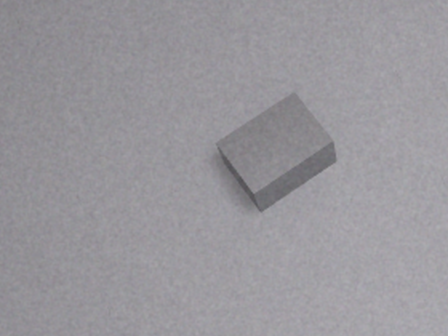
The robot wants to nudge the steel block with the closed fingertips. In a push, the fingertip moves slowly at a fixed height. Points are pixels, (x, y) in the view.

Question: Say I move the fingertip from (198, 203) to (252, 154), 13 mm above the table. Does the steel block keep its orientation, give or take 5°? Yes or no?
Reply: No
